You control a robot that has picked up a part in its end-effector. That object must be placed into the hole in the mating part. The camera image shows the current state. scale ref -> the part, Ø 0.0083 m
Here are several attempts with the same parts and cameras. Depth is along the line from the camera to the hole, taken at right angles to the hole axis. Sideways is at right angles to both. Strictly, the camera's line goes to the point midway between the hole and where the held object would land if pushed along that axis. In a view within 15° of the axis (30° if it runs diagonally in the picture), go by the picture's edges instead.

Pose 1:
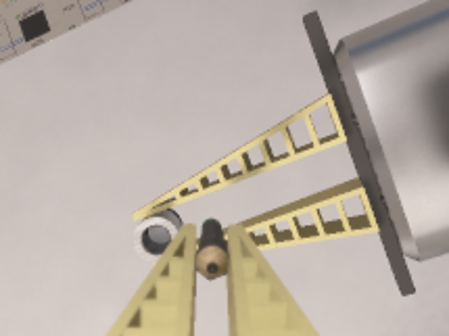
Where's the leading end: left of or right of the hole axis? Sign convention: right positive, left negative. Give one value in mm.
23.7
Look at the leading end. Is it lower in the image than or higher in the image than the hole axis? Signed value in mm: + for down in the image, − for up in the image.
-6.1
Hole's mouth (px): (156, 240)

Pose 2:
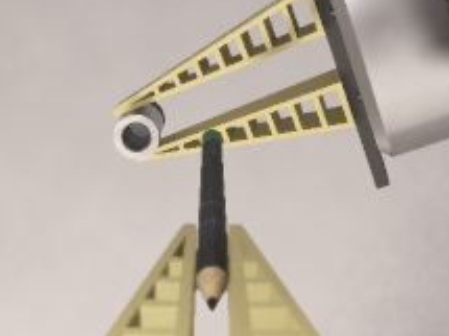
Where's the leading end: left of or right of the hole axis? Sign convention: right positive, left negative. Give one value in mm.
32.8
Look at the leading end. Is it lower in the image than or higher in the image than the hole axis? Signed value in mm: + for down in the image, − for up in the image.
-4.4
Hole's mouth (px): (136, 137)

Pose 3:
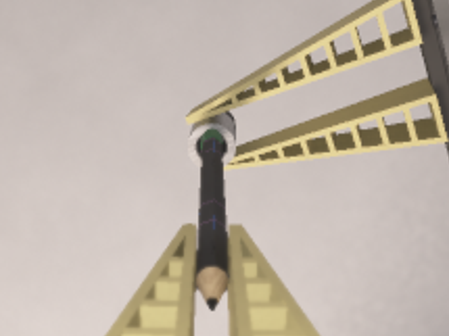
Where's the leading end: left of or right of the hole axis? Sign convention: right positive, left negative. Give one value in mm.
0.2
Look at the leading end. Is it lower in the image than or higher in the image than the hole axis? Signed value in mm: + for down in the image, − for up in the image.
-5.1
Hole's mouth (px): (211, 147)

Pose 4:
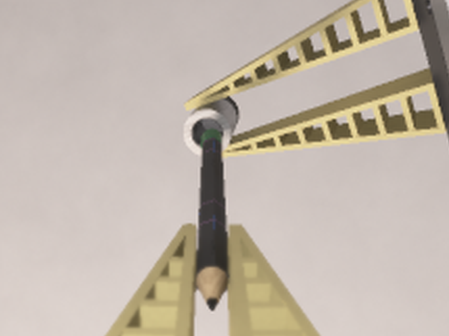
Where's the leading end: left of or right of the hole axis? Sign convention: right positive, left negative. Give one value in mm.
2.6
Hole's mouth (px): (207, 133)

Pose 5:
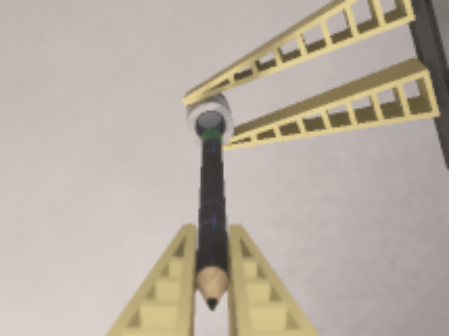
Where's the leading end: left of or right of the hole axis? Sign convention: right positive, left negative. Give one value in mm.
0.1
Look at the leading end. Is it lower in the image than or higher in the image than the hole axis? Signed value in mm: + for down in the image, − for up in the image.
2.3
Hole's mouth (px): (210, 126)

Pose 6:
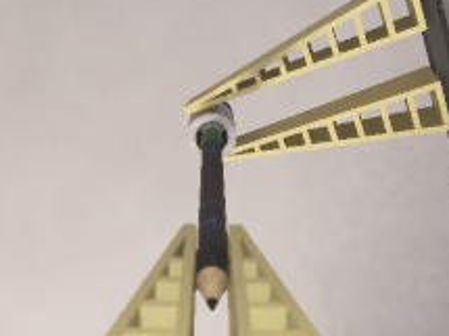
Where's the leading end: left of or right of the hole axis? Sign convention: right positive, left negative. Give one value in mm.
0.0
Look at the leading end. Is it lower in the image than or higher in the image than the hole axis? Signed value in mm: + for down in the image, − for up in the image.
0.0
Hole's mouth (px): (211, 137)

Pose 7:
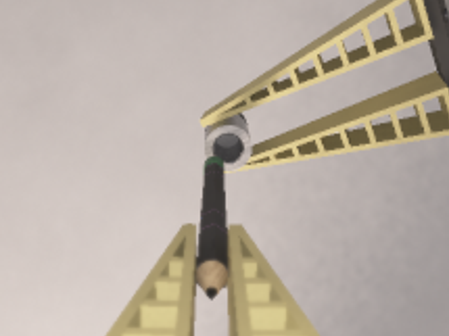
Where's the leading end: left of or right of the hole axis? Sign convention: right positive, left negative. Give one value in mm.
-6.2
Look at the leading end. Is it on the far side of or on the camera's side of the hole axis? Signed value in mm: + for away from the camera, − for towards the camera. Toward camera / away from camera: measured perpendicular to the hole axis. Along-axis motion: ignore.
4.5
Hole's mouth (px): (228, 148)

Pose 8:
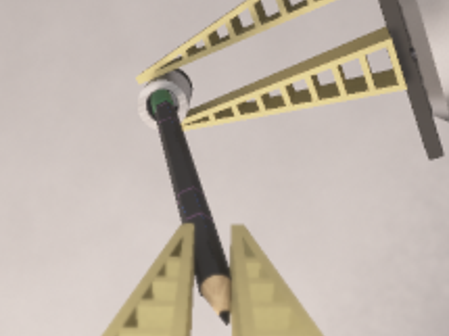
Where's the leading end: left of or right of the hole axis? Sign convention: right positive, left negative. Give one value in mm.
-0.2
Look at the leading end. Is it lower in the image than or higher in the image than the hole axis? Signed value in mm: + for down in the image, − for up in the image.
-3.4
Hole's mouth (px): (162, 105)
